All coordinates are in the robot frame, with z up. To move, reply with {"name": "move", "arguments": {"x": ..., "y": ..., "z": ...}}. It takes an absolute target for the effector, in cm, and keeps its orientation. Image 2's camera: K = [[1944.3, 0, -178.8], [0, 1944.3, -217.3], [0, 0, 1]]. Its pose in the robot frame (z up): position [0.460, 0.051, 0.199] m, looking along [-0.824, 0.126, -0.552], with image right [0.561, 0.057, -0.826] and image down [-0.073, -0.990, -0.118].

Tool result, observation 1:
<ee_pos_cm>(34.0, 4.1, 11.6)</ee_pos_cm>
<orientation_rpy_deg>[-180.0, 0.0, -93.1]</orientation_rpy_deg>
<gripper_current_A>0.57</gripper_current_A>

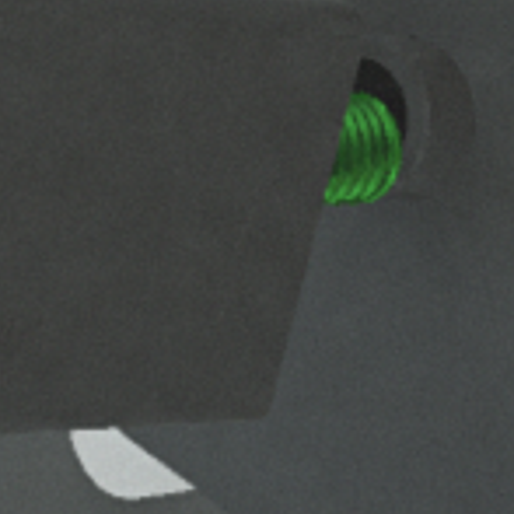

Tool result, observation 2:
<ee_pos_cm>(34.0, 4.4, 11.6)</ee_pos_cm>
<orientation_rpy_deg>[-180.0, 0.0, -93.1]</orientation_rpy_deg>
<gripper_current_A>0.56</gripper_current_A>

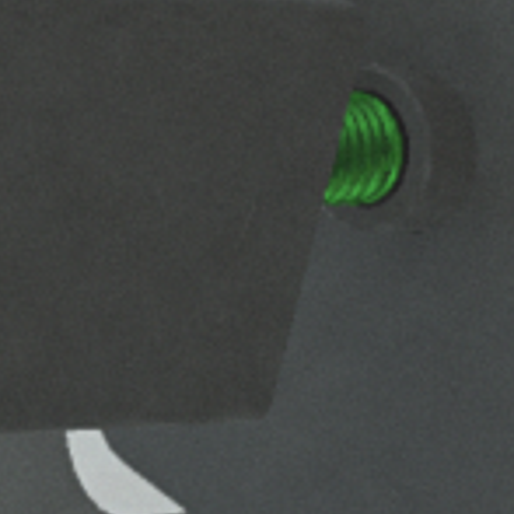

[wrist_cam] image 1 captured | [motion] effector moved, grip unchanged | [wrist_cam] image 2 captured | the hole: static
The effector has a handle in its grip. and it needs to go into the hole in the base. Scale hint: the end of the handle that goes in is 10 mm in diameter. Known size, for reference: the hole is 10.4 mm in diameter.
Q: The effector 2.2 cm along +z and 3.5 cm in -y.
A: {"name": "move", "arguments": {"x": 34.0, "y": 0.9, "z": 13.8}}

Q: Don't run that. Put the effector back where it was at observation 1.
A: {"name": "move", "arguments": {"x": 34.0, "y": 4.1, "z": 11.6}}

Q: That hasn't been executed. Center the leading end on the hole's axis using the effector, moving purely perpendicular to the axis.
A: {"name": "move", "arguments": {"x": 34.0, "y": 4.4, "z": 11.6}}
